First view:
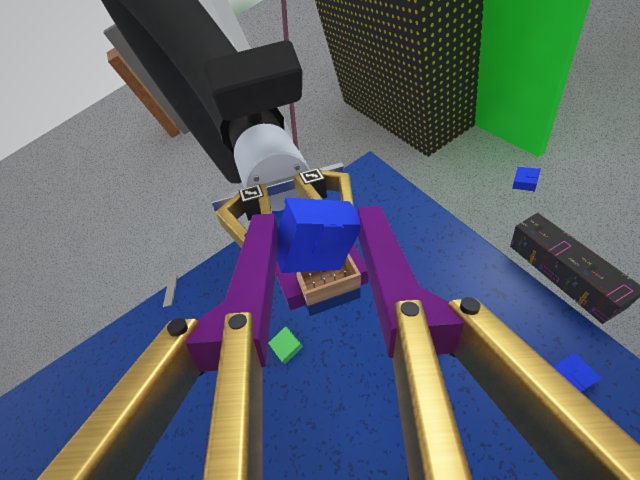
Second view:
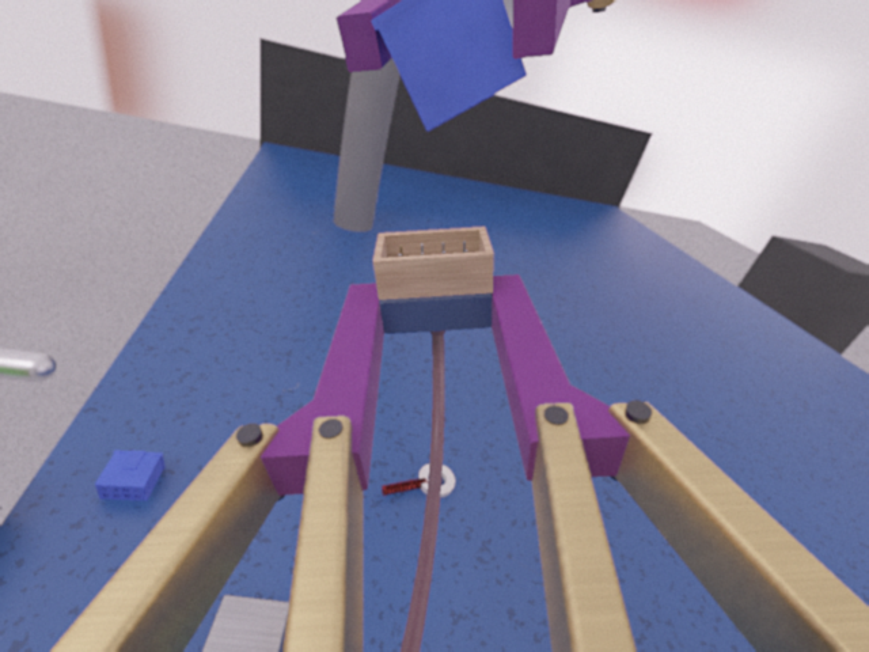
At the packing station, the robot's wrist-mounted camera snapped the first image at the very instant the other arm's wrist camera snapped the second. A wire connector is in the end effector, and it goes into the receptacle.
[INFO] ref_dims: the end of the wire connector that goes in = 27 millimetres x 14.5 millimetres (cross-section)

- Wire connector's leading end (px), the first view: [306, 259]
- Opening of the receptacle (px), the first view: [327, 271]
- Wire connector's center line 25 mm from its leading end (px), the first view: [325, 213]
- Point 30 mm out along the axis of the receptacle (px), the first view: [323, 232]
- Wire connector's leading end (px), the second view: [473, 100]
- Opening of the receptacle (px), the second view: [432, 243]
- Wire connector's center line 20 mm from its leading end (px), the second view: [439, 16]
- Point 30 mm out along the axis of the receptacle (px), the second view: [425, 124]
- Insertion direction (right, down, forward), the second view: [0.05, 0.82, 0.56]
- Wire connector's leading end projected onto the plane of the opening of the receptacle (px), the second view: [473, 221]
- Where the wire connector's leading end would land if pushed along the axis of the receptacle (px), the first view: [313, 300]
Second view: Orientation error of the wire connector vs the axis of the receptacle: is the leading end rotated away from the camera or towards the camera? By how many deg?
Away, 1°
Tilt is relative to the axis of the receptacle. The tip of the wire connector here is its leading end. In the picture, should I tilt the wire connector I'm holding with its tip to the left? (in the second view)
Yes
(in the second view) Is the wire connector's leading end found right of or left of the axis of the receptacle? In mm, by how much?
Right, 12.1 mm
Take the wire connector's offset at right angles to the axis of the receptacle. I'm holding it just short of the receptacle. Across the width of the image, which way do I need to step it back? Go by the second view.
To the left.
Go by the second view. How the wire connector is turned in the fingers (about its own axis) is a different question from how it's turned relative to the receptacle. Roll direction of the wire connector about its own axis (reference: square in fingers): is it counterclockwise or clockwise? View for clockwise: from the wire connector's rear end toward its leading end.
Counterclockwise
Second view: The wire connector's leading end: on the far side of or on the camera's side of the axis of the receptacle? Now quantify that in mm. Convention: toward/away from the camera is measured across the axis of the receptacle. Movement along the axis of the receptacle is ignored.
Far side, 14.9 mm
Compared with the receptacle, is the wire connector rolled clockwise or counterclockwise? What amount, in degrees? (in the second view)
0°
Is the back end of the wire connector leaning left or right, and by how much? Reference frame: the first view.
Right, 23°
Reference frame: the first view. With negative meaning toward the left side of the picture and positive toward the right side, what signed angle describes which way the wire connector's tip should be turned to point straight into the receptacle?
+23°
